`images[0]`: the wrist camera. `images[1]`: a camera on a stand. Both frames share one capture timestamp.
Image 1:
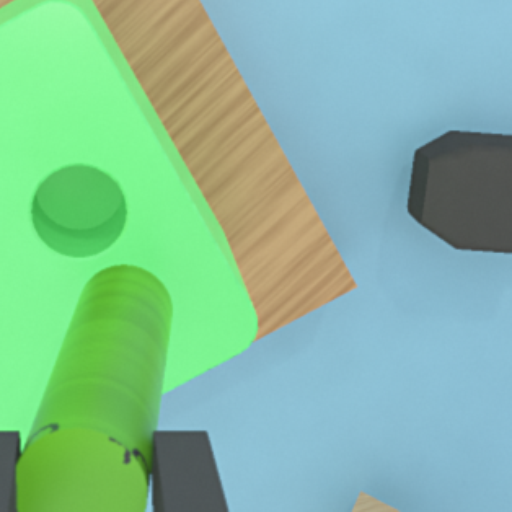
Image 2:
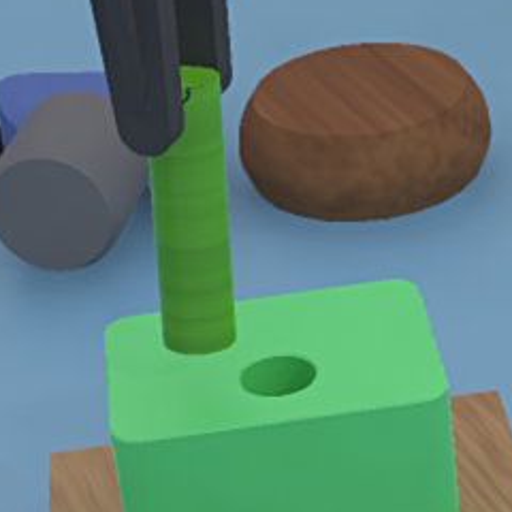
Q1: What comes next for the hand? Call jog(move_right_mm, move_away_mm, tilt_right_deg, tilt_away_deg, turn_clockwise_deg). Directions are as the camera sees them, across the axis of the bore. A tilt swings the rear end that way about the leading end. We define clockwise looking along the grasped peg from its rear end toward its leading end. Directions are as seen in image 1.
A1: jog(-5.4, -10.4, 7, 1, 0)
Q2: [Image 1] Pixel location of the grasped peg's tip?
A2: (125, 309)
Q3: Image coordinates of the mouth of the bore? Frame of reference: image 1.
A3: (79, 212)
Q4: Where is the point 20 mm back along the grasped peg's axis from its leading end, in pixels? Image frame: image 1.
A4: (108, 376)
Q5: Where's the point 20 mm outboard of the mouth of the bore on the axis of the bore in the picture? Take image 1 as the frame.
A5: (77, 262)
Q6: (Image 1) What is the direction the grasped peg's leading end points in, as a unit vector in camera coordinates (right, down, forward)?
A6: [0.12, -0.18, 0.98]
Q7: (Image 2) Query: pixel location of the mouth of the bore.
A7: (277, 374)
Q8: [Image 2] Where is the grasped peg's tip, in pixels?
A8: (199, 339)
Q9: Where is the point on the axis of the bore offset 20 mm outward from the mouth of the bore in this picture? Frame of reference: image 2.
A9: (264, 268)
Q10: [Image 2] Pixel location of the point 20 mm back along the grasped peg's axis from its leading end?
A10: (191, 224)
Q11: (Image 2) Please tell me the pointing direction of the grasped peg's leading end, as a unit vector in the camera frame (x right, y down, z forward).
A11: [0.07, 0.93, 0.37]
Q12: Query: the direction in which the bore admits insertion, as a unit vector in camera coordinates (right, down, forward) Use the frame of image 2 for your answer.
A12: [0.13, 0.88, 0.46]
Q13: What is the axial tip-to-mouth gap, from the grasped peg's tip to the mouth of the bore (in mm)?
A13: 8.6 mm
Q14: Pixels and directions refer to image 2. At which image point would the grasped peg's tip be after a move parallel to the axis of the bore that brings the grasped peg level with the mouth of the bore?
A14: (206, 384)
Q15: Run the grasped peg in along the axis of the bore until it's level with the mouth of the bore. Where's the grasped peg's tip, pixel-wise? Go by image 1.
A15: (123, 286)
